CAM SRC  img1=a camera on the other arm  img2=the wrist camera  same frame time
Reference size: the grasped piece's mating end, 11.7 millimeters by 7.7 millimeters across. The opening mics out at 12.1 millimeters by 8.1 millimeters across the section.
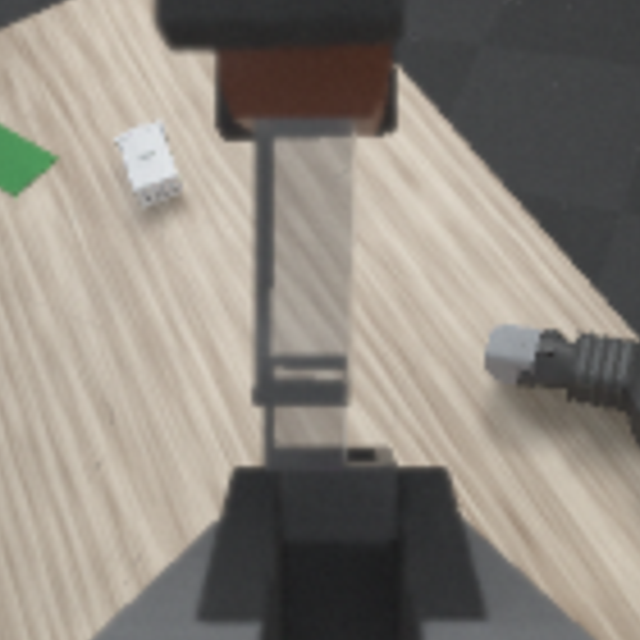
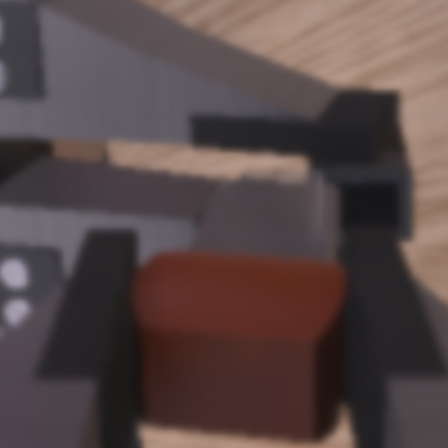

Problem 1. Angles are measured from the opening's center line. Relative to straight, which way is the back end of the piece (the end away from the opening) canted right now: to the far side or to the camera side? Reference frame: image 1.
Camera side
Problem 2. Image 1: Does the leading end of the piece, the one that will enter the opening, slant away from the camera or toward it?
away
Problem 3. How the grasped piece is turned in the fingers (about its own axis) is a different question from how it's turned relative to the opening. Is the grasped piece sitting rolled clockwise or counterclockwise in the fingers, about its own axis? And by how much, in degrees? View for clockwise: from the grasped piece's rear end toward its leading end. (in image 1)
Counterclockwise, 0.2°
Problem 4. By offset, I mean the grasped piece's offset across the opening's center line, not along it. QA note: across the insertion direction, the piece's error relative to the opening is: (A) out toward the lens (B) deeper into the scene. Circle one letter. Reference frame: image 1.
A
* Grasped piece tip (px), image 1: (306, 457)
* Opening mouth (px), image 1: (339, 454)
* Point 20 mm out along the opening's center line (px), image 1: (338, 275)
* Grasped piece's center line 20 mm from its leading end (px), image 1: (308, 257)
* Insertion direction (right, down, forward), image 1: [0.01, 1.00, -0.04]
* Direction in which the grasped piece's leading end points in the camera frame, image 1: [-0.01, 1.00, 0.05]
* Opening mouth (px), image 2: (360, 206)
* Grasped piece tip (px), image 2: (284, 191)
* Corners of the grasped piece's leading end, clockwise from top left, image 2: (248, 167), (321, 171), (320, 215), (248, 210)
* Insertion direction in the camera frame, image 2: [0.09, -0.25, 0.96]
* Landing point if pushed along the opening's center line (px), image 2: (284, 187)
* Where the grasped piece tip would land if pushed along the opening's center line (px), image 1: (306, 471)
